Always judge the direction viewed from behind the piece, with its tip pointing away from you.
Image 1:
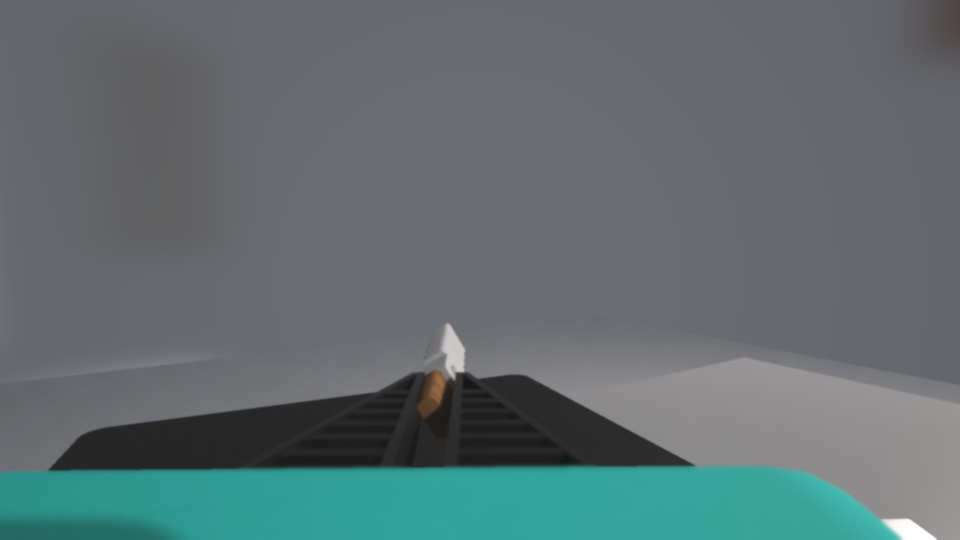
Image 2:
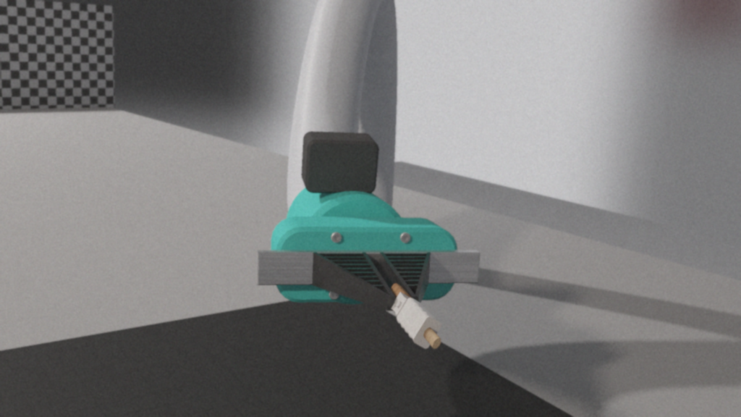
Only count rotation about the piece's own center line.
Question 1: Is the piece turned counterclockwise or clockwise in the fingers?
Counterclockwise
